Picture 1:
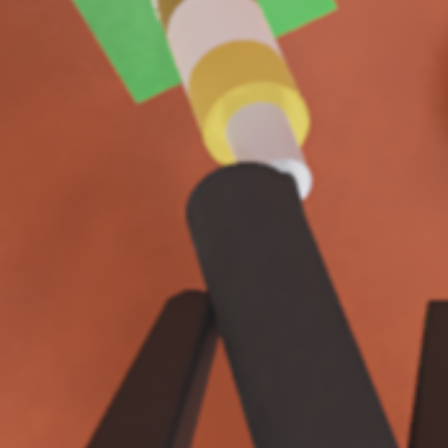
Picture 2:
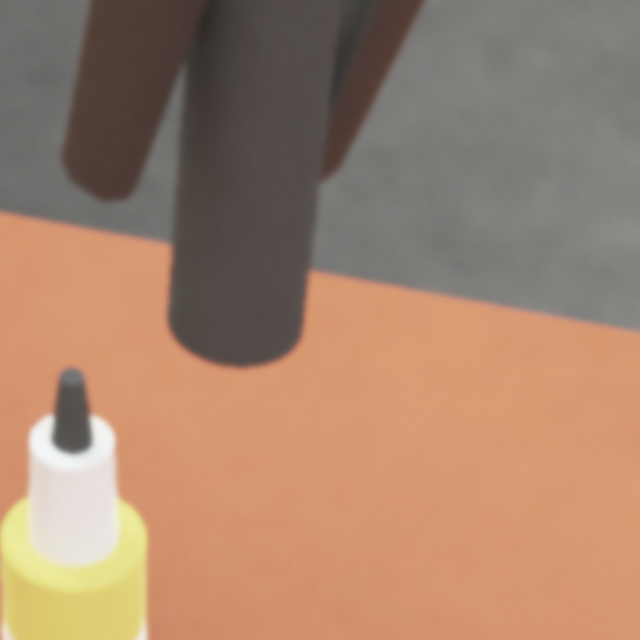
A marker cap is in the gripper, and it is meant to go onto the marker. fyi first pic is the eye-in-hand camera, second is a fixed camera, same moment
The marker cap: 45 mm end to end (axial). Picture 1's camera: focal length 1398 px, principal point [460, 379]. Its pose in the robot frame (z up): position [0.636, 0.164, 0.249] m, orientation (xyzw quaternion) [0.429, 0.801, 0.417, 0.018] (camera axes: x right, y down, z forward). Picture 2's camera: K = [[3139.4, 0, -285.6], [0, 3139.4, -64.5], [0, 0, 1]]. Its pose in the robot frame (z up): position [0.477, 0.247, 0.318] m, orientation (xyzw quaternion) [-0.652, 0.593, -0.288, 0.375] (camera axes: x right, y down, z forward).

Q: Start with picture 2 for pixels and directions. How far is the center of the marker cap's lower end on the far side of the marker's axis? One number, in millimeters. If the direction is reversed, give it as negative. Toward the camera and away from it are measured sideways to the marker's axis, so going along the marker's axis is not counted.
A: -4.9
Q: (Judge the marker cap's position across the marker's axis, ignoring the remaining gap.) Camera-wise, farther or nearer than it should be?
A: Nearer
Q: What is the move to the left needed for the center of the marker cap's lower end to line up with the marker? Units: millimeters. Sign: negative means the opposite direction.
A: 14.9
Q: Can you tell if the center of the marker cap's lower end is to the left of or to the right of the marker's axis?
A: right
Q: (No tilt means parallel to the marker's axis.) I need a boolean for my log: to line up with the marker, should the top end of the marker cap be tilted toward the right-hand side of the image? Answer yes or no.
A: no
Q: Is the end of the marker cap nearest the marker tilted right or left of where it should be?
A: left
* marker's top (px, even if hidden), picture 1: [297, 224]
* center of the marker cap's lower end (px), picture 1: [241, 207]
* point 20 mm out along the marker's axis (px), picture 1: [341, 331]
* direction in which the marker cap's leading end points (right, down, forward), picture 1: [-0.31, -0.66, 0.69]
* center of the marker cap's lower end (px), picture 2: [234, 324]
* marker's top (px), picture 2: [71, 375]
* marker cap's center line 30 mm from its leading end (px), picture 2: [258, 60]
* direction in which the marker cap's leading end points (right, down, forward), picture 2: [0.03, 0.82, 0.57]
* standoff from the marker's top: 11.1 mm
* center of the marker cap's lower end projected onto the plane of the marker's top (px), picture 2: [232, 415]
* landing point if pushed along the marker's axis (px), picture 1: [219, 149]
